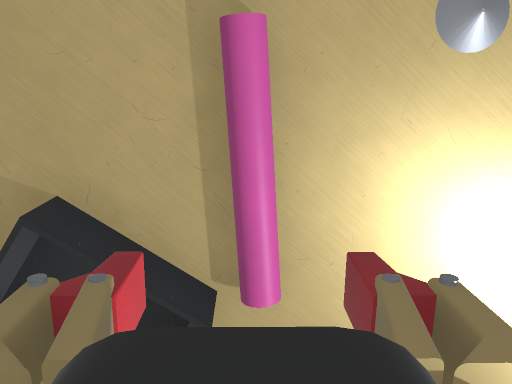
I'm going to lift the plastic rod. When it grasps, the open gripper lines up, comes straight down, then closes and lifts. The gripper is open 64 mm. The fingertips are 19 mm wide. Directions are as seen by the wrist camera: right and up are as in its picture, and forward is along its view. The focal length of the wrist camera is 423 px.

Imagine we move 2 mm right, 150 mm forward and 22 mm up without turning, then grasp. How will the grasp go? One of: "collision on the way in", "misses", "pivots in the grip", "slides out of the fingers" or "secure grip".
slides out of the fingers

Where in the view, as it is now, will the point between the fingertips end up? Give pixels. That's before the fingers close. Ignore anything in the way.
(253, 200)

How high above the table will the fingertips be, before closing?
24 mm
